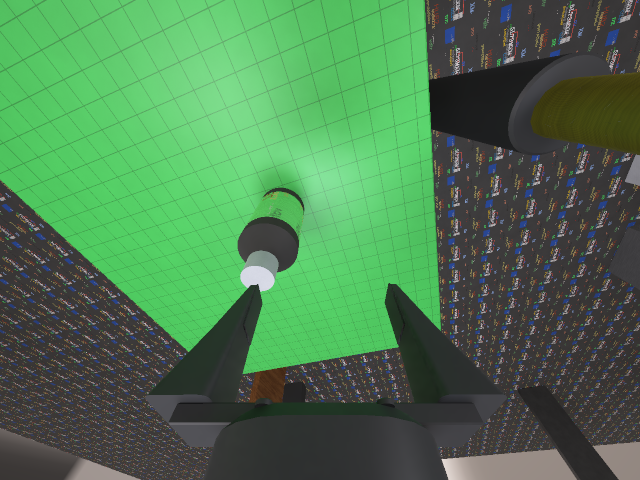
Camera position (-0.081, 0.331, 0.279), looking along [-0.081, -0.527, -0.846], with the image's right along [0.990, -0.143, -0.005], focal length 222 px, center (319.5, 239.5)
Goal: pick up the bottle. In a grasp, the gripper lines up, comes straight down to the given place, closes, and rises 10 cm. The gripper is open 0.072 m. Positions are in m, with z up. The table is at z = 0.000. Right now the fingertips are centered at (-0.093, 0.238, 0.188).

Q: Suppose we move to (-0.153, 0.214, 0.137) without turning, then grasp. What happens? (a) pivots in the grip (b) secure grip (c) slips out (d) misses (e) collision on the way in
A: b

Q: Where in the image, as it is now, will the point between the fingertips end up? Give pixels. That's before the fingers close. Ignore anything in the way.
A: (256, 276)

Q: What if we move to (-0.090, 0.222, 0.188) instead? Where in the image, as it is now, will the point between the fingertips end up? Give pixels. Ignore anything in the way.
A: (331, 311)

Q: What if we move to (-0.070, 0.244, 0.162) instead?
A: (357, 253)
